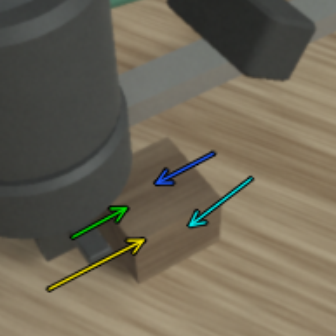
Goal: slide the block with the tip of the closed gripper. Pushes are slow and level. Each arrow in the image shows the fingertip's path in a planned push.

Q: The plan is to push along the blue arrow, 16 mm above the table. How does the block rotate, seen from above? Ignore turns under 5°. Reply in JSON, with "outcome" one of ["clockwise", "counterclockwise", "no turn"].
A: {"outcome": "counterclockwise"}
